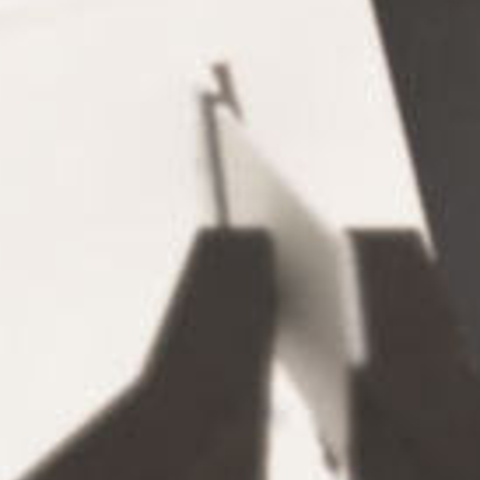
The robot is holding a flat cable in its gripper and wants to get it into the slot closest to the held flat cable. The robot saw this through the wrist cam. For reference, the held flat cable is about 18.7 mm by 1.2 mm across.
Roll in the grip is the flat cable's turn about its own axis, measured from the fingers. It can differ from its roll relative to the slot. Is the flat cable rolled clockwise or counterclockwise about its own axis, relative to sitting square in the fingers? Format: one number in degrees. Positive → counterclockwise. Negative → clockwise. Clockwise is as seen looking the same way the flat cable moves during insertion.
7
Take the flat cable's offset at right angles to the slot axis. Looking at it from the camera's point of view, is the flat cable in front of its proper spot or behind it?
behind
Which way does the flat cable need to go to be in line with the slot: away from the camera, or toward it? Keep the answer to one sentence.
It needs to go toward the camera.
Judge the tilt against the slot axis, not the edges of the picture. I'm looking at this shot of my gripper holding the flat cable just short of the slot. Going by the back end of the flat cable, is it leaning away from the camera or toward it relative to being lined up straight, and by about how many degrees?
Toward the camera, 3°
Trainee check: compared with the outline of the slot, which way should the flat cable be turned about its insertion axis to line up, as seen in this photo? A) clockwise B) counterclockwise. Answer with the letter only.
B
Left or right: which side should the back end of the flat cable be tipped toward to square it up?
Left
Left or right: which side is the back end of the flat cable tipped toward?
Right
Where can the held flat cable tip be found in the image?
(210, 177)
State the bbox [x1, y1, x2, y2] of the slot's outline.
[210, 61, 277, 246]
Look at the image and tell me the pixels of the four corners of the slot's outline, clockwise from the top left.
(210, 66), (227, 61), (277, 242), (261, 246)
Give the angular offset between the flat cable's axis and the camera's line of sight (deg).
19 deg
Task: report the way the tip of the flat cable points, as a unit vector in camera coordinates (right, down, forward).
[-0.25, -0.21, 0.95]
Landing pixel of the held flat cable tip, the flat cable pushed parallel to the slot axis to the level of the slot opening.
(210, 168)
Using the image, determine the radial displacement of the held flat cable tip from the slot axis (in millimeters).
3.6 mm
